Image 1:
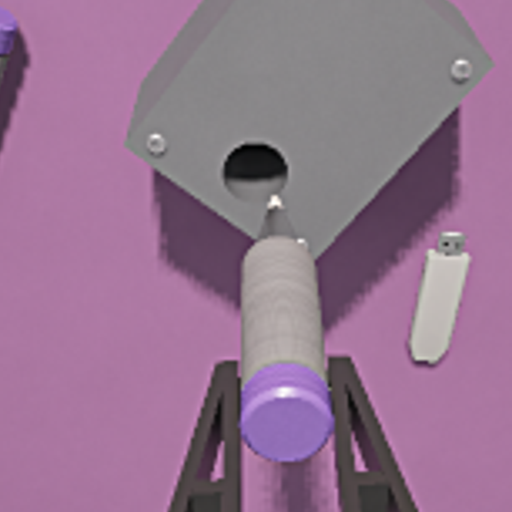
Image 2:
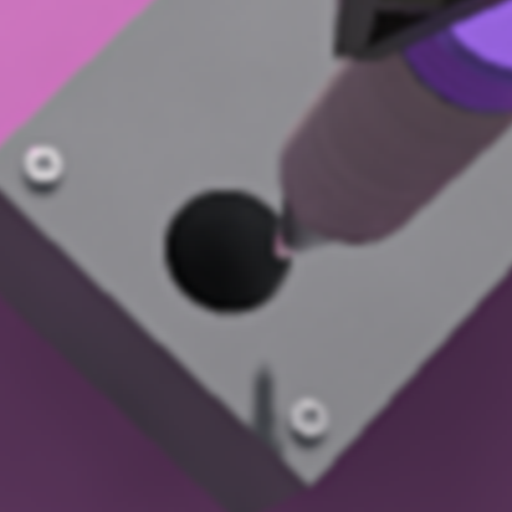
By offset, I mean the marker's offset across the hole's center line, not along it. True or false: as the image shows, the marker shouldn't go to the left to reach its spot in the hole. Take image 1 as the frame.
False
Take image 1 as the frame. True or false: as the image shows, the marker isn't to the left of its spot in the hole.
True
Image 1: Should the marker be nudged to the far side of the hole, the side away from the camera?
No
